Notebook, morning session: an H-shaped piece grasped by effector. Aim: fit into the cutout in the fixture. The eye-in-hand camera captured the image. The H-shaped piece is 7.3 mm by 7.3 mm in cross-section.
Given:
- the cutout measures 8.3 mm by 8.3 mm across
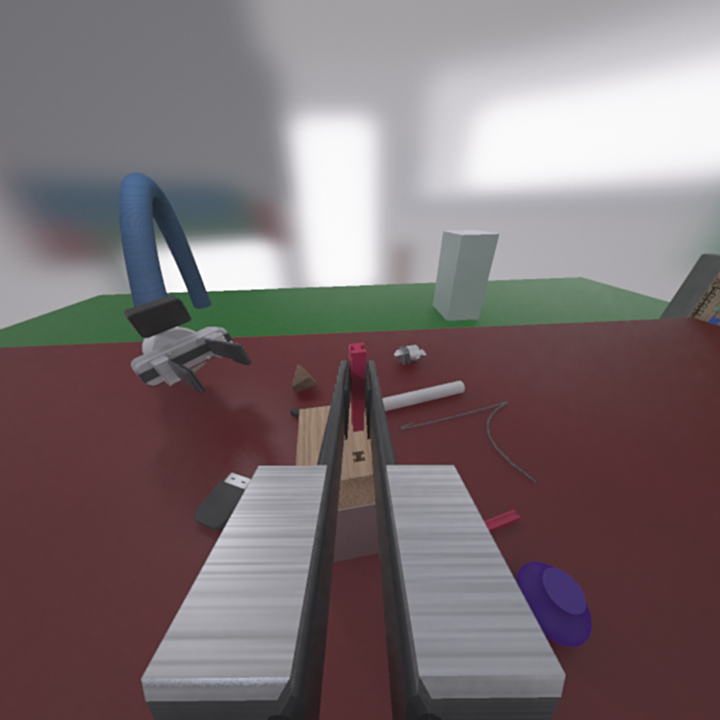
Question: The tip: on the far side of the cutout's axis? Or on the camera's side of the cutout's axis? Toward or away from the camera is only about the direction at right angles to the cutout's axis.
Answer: far side
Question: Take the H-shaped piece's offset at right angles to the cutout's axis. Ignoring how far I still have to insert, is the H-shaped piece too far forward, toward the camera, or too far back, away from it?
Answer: It's too far back.
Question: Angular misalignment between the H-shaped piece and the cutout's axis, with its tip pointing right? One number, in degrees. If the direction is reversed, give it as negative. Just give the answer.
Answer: -1
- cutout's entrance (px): (358,456)
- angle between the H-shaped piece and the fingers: 66°
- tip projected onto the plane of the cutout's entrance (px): (358,451)
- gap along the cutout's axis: 24 mm
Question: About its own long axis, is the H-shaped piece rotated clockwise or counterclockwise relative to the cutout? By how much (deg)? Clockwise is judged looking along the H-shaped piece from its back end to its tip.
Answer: counterclockwise, 2°
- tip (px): (357,426)
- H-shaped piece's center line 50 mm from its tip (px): (357,370)
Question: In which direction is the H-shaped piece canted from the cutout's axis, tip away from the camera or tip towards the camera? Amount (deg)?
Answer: away, 9°
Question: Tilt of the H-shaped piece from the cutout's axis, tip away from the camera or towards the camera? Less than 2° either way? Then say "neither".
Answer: away
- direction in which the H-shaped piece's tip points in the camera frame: [-0.01, 0.76, 0.65]
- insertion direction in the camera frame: [0.02, 0.85, 0.53]
